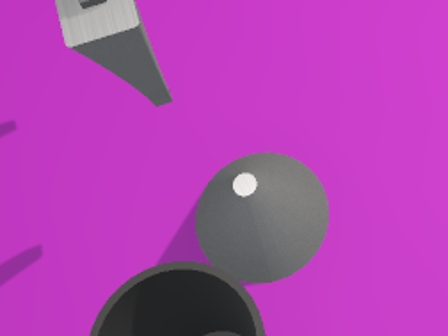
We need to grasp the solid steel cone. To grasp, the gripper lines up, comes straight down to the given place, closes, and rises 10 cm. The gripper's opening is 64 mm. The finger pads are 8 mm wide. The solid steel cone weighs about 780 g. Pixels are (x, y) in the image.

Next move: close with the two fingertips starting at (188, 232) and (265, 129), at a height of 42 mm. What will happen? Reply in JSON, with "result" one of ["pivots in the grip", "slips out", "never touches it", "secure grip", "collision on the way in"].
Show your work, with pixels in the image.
Way in: clear.
The fingers overlap it by 10 mm from their tips.
They meet a corner or a slope.
That's too steep for friction to hold.
Answer: {"result": "slips out"}
